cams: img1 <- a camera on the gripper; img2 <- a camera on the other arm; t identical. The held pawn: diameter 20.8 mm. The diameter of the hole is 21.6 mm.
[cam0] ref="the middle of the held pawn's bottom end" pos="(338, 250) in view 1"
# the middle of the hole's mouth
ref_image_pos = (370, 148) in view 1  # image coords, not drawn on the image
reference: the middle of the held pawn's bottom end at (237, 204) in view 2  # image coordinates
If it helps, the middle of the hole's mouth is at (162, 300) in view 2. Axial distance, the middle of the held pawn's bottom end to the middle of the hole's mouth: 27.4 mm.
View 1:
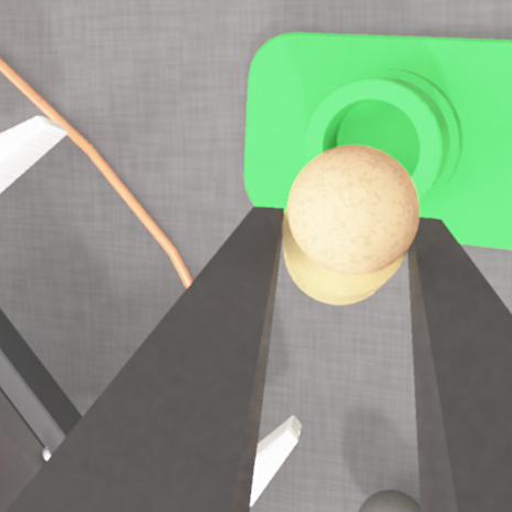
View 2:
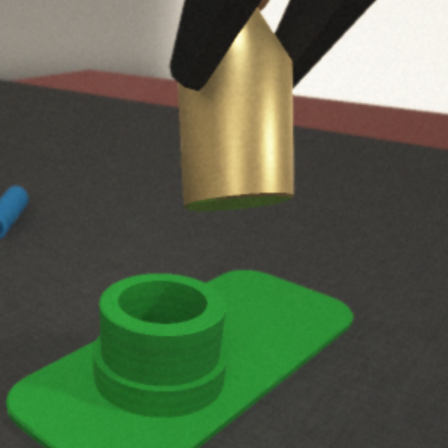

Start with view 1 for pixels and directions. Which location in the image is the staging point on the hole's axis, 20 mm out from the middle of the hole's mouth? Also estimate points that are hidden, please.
(348, 157)
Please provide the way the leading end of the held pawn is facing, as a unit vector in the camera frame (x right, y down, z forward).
[0.07, 0.21, 0.97]
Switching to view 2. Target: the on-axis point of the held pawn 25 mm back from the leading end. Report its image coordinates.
(233, 64)
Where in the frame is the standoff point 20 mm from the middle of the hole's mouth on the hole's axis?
(166, 220)
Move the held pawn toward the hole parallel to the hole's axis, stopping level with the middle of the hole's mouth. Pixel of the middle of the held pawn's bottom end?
(221, 325)
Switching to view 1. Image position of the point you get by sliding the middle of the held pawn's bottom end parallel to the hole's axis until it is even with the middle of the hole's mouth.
(368, 225)
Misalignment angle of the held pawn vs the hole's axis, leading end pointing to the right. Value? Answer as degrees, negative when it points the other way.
-15.7
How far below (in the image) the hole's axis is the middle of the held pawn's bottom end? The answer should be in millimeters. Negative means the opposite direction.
17.0
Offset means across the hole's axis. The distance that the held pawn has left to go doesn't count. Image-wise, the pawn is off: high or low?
Low
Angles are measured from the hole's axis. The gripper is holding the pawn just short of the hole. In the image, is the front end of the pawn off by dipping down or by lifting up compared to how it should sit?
down
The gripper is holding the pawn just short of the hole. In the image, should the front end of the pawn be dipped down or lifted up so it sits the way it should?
up
